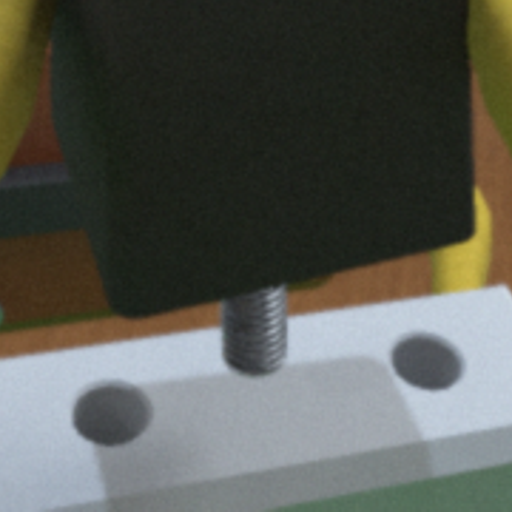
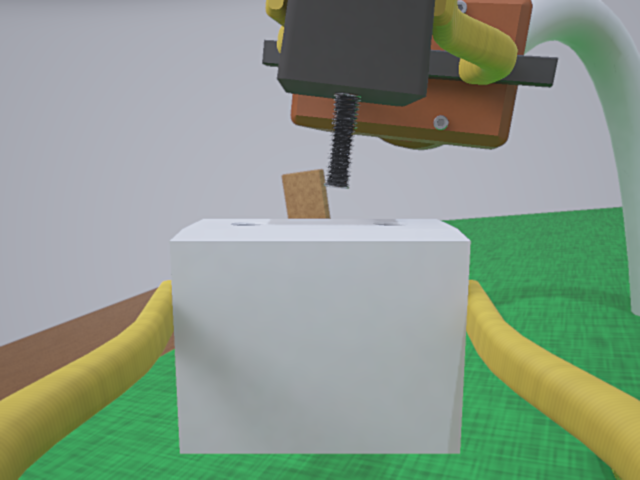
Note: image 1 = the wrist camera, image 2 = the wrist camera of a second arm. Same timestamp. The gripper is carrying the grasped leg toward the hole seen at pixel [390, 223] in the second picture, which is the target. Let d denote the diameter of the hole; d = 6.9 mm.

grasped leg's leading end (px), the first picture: (254, 354)
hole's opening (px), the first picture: (110, 411)
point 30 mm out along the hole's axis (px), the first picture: (132, 136)
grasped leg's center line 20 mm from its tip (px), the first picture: (249, 168)
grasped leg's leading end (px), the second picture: (336, 187)
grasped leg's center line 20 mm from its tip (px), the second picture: (347, 95)
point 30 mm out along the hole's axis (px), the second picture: (393, 82)
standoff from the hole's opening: 8 mm
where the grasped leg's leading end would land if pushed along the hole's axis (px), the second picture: (336, 221)
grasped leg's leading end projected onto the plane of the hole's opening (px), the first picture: (246, 420)

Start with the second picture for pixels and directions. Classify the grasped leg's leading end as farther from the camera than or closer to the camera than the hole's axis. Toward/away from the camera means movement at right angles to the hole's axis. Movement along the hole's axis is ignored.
farther

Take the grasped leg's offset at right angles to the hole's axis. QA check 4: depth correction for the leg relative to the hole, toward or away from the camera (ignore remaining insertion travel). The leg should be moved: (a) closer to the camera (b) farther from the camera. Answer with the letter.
a

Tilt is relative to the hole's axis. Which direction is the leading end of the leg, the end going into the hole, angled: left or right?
left

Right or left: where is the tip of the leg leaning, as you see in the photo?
left

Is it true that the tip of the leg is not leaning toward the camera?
Yes

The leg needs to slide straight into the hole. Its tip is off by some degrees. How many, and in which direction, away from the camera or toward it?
1.5 degrees, away from the camera.
